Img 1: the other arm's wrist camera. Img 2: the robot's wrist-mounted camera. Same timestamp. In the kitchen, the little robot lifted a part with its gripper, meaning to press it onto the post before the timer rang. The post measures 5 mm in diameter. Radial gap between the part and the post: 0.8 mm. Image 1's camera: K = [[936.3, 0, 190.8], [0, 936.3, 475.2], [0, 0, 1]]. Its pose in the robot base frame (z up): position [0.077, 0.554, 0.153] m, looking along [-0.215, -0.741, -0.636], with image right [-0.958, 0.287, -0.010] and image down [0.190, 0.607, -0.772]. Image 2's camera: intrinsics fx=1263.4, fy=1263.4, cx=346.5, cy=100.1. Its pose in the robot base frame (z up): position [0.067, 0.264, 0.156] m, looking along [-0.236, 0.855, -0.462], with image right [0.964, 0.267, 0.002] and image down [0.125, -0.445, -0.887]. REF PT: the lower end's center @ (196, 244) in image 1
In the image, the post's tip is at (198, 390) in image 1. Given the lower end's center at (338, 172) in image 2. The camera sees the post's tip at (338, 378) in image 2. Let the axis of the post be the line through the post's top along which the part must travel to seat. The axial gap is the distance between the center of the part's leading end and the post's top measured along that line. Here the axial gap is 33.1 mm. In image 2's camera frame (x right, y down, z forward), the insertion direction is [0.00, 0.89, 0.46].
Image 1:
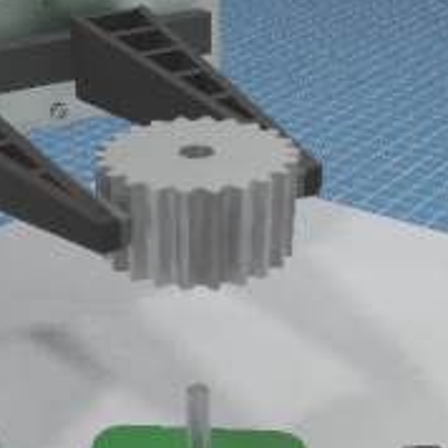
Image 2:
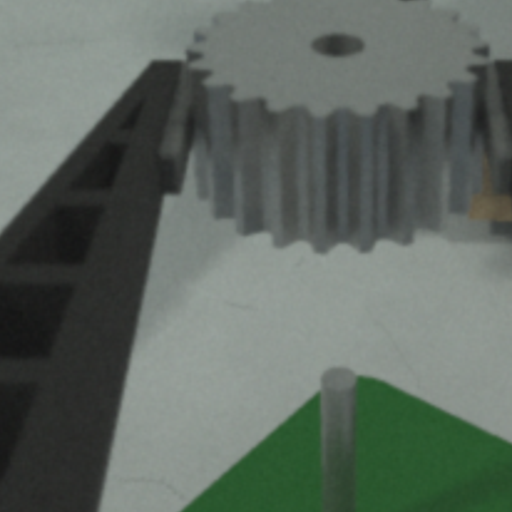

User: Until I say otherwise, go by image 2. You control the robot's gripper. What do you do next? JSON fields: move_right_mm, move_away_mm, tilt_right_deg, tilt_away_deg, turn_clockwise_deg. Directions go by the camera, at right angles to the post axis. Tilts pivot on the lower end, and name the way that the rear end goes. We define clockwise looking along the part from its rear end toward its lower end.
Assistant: {"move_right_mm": 0.0, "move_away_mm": 0.0, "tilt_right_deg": 0, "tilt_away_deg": 0, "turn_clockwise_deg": 0}
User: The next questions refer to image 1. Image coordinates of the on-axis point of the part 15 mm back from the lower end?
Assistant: (196, 167)
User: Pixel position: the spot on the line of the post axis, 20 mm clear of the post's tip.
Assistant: (197, 306)
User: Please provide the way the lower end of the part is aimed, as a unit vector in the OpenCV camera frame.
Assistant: [0.01, 0.77, 0.63]
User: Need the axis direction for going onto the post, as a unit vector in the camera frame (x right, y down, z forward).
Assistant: [0.01, 0.77, 0.64]
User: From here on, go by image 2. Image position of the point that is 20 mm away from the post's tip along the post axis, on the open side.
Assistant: (338, 258)
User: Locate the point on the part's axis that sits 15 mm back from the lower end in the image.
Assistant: (338, 65)
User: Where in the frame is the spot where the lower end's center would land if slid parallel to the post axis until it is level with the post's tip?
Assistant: (338, 378)
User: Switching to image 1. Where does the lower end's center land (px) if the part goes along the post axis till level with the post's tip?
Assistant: (197, 390)
